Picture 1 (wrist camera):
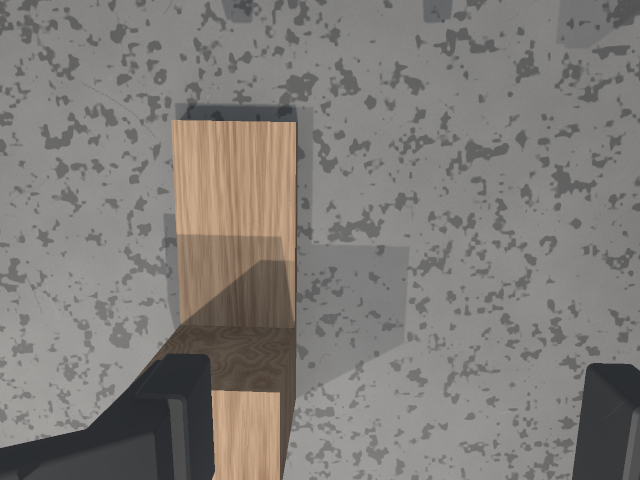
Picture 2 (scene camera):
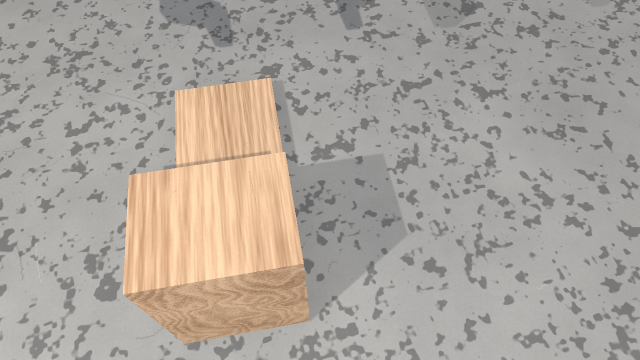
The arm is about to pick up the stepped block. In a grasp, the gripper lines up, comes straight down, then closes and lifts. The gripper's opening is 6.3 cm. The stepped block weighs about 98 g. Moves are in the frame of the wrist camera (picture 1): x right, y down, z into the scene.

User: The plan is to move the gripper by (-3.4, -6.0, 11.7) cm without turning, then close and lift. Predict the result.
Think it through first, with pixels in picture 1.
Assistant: Open fingertips: (192, 168) and (345, 170)
Their height above the table: 0.6 cm
Way in: a finger hits the stepped block at (188, 197).
Answer: A finger hits the stepped block on the way in.

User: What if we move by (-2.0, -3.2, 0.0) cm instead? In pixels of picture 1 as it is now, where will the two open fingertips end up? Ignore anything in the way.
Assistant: (102, 231) and (463, 236)

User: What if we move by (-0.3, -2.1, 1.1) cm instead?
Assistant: (208, 288) and (529, 294)

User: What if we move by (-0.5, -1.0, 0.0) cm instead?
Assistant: (186, 360) and (550, 369)

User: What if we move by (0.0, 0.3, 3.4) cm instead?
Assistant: (243, 380) and (503, 386)

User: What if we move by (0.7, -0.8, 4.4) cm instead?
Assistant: (275, 327) and (516, 332)

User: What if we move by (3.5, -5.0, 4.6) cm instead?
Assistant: (381, 167) and (621, 169)
